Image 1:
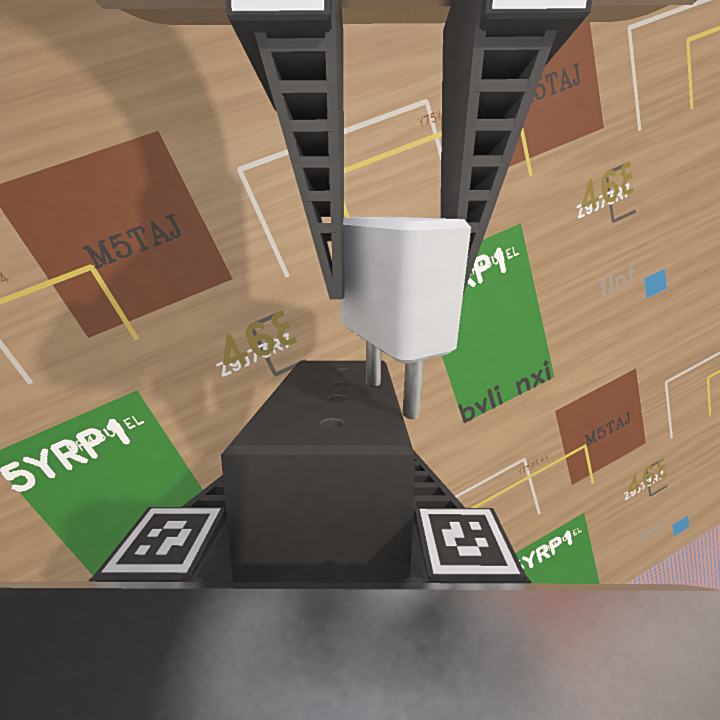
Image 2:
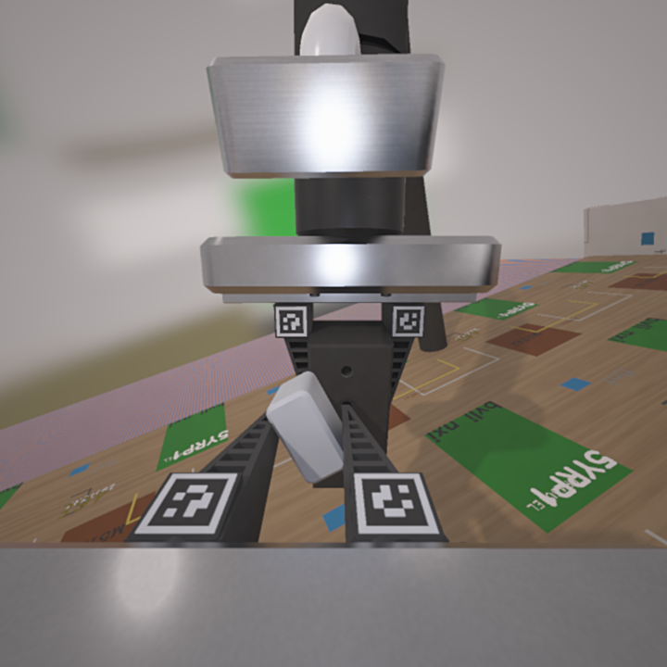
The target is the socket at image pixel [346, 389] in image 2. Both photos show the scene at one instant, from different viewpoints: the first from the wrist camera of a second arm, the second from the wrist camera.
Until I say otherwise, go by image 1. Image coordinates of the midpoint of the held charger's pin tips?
[390, 398]
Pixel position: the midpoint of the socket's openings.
[334, 408]
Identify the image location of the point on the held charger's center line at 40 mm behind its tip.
[396, 245]
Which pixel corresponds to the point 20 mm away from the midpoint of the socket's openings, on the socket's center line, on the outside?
[333, 335]
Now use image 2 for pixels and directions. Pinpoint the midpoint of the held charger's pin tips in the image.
[315, 395]
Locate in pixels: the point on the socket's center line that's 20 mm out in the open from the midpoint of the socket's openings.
[348, 412]
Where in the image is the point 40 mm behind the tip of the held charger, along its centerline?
[308, 432]
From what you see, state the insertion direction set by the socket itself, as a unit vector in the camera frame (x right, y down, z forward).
[0.00, -0.33, 0.94]
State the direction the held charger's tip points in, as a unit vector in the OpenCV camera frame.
[0.00, -0.13, 0.99]
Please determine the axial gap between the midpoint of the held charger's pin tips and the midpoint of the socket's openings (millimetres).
2 mm
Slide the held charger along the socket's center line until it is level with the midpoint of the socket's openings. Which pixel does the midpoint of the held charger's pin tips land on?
[315, 393]
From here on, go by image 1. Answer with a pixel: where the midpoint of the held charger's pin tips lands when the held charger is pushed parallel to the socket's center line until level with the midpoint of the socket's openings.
[390, 406]
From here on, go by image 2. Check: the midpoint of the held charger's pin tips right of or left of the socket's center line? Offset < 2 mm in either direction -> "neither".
left
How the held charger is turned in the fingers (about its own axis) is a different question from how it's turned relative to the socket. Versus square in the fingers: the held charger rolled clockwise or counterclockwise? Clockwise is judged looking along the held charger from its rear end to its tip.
counterclockwise
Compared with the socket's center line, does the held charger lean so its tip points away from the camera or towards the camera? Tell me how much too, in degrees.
away, 12°
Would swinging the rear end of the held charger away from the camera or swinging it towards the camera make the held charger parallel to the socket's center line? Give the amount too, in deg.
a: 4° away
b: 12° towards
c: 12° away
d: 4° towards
c
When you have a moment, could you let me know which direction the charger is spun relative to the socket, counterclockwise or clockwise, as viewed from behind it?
Counterclockwise
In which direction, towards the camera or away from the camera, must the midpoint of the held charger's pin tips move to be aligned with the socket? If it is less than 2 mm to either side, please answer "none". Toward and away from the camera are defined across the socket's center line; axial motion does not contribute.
towards
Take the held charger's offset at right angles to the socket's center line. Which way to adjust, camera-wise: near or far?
Near.
